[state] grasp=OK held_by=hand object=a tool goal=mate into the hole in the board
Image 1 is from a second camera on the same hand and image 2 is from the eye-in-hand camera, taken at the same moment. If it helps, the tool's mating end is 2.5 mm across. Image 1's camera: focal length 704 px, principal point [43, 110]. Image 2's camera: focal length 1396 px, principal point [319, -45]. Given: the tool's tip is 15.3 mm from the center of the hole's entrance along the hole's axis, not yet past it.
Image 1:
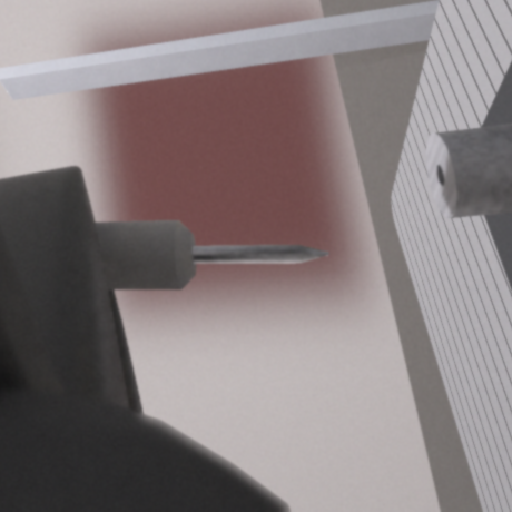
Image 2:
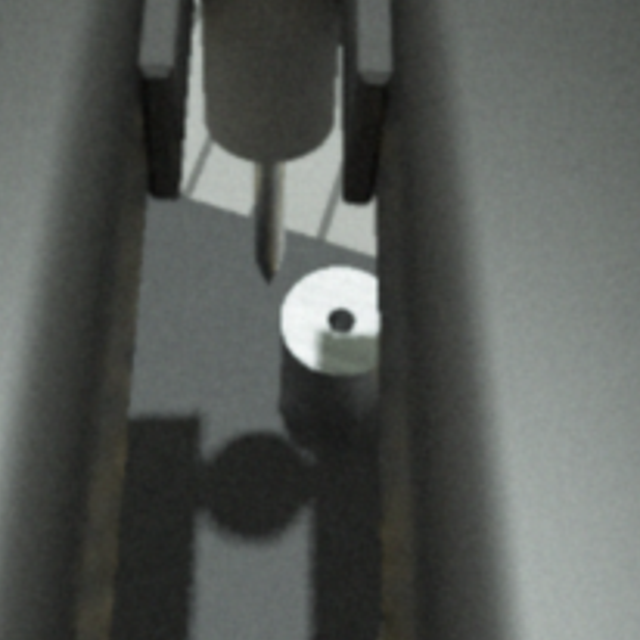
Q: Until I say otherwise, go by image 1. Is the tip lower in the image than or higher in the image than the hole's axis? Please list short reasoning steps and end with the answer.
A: Tip at [328, 253], hole at [440, 175]
Gap along the axis ≈ 15.3 mm
Pushed straight in, it lands at [450, 243]
Its miss has a component of 68.8 px toward the bottom of the picture
Scale that way ≈ 7.7 px/mm
Offset = 68.8 / 7.7 = 8.9 mm
=> Lower
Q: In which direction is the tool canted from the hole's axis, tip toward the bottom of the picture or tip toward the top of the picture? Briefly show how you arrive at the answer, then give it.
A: Tip at [328, 253]
30 mm back along its center line: [115, 255]
If it were straight, that would be at [113, 271]
The difference has a component of 15.7 px toward the top of the picture
At about 6.88 px/mm, that's 15.7 / 6.88 = 2.3 mm
Its tail end leans asin(2.3 / 30) = 4° that way, so its tip points toward the bottom of the picture
=> Down
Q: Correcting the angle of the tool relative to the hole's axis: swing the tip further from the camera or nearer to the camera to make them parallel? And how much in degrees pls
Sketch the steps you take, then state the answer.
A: If it were straight, the tool would be seen about 82° from end-on
It's seen about 87° from end-on
Its tail end leans 87 - 82 = 5° further from the camera, so its tip points nearer to the camera
=> 5° further
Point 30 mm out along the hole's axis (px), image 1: [211, 199]
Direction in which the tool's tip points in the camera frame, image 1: [0.95, -0.07, -0.31]
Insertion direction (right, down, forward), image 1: [0.97, -0.13, -0.22]
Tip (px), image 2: [268, 283]
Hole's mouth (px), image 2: [341, 320]
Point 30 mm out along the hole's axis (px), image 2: [360, 127]
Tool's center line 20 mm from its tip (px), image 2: [269, 117]
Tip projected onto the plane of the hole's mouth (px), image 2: [266, 372]
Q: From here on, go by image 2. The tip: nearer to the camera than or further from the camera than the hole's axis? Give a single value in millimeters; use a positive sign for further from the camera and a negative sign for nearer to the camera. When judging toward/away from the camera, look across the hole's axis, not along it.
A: -6.0
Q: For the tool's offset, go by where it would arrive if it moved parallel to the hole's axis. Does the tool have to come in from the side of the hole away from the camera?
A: No
